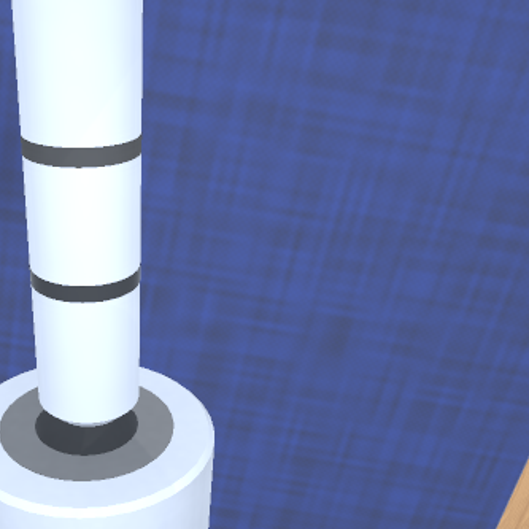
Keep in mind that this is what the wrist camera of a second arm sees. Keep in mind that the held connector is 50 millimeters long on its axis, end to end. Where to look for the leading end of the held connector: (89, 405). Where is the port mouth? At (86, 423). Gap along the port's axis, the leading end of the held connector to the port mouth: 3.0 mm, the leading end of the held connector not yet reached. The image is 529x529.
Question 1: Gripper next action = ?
Move the held connector 2.2 mm away from the camera. Then push it straight in.
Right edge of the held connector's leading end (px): (123, 404)
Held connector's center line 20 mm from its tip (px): (79, 83)
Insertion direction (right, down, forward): [0.00, 0.88, 0.47]
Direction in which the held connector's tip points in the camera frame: [0.00, 0.88, 0.47]
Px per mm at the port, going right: 14.6
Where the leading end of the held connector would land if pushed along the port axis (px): (90, 443)
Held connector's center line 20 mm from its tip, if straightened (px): (80, 82)
